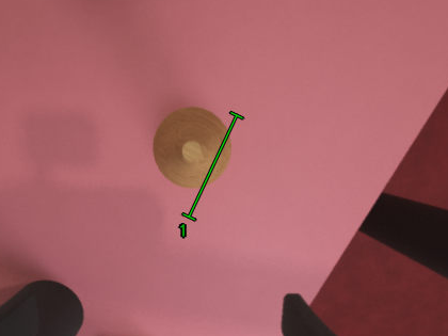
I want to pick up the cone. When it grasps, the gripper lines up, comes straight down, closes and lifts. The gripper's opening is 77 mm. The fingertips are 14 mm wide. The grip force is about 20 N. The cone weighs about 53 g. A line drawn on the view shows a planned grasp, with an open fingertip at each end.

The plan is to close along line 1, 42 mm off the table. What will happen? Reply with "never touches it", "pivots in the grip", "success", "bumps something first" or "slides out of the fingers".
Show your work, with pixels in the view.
Open fingertips: (188, 216) and (236, 115)
Way in: clear.
The fingers overlap it by 15 mm from their tips.
They meet a corner or a slope.
That's too steep for friction to hold.
Answer: slides out of the fingers
